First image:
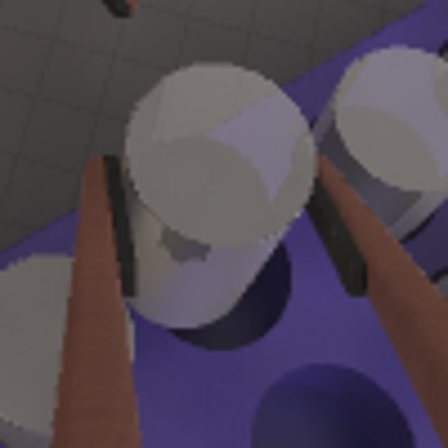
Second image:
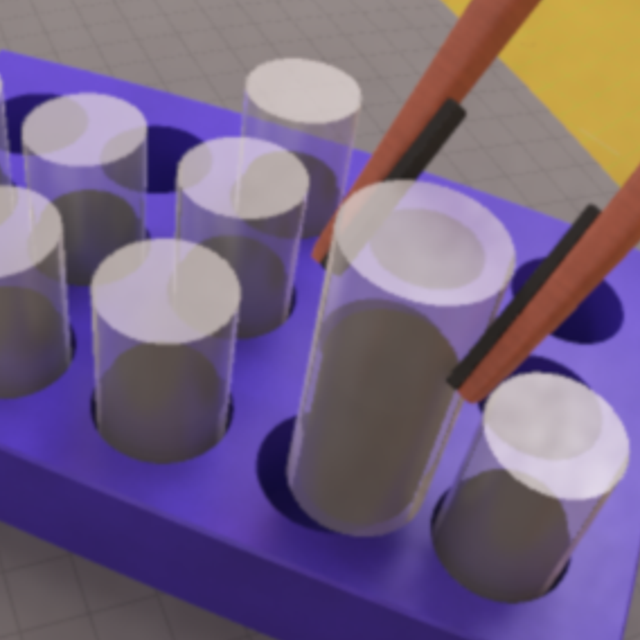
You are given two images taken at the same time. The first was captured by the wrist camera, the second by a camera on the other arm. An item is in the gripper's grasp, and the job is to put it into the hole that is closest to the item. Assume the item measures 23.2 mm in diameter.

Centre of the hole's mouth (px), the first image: (214, 269)
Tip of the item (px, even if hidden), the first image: (177, 254)
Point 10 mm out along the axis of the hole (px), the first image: (222, 254)
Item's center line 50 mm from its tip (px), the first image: (217, 157)
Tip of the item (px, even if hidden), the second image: (356, 479)
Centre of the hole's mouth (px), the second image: (329, 469)
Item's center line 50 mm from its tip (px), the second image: (422, 254)
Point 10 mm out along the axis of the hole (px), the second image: (339, 434)
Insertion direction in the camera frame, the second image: [-0.03, 0.60, 0.80]
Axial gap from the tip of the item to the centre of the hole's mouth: 5.9 mm
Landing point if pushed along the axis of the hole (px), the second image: (350, 499)
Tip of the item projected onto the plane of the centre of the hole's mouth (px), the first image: (174, 263)

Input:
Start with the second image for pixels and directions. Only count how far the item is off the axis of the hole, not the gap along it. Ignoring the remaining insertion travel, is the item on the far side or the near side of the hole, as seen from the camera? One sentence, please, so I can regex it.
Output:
It is on the near side.

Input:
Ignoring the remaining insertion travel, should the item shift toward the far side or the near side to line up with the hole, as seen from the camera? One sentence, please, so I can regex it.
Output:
It should shift toward the far side.

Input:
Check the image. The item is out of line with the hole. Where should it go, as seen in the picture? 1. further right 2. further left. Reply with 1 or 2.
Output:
2

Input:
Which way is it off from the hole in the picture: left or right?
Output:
Right
